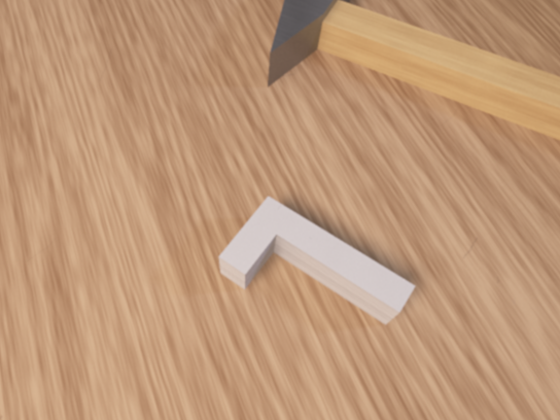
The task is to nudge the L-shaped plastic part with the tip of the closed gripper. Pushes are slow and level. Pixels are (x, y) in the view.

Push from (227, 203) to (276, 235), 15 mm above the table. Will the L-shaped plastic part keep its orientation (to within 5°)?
Yes.
